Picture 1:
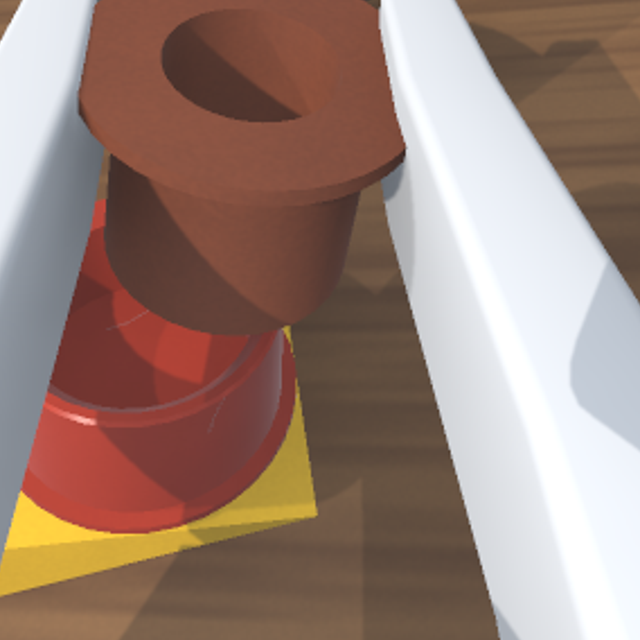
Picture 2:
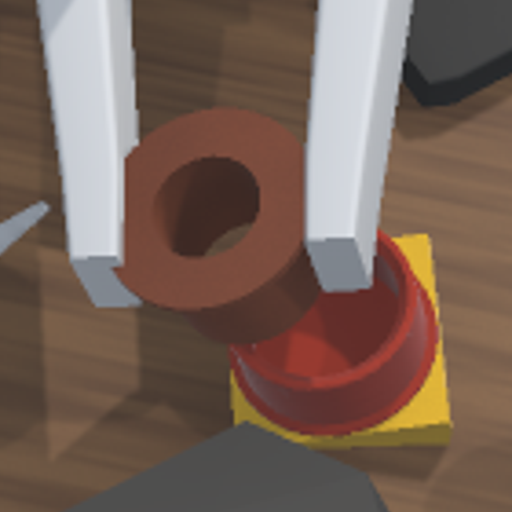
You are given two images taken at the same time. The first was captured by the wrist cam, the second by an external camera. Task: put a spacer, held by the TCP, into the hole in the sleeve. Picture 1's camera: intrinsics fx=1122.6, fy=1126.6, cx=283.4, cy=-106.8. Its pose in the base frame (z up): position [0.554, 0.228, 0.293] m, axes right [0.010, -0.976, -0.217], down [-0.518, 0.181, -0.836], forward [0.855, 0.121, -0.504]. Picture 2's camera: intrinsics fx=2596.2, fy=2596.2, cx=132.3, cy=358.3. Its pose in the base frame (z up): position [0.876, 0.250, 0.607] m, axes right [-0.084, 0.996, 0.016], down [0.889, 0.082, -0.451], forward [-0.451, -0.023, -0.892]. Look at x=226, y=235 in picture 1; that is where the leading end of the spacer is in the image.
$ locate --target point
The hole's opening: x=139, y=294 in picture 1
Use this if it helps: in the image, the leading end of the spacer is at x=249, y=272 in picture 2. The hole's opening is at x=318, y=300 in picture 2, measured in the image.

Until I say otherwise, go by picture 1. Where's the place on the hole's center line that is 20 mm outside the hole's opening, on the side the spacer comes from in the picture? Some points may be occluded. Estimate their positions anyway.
x=131, y=175
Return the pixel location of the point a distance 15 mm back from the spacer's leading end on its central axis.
x=240, y=139
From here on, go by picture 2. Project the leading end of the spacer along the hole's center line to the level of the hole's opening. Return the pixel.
x=260, y=300
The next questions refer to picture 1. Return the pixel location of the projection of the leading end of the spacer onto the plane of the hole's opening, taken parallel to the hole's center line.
x=226, y=300
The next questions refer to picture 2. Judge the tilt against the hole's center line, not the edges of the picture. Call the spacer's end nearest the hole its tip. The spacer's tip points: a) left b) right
b
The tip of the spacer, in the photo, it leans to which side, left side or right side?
right
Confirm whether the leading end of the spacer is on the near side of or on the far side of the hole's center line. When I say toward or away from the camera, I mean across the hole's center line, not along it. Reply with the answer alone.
Far side
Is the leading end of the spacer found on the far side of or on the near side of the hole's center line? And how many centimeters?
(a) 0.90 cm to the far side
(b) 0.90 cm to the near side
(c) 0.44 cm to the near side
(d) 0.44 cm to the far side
d
